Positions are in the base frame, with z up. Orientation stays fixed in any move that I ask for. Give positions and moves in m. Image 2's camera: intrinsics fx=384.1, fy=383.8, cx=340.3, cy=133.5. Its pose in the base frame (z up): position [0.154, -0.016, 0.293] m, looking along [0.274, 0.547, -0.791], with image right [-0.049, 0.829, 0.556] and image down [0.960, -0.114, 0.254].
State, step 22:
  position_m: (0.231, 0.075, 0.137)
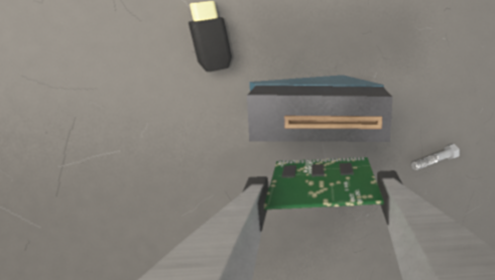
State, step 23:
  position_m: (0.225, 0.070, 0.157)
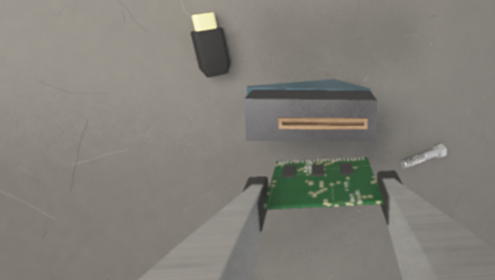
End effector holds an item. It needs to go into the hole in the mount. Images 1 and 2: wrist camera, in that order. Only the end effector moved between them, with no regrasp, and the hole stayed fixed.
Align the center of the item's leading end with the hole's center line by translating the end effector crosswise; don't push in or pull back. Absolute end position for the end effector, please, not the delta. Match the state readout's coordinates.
(0.213, 0.070, 0.157)

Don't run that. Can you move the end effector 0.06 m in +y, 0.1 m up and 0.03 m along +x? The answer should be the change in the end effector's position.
(0.030, 0.060, 0.100)
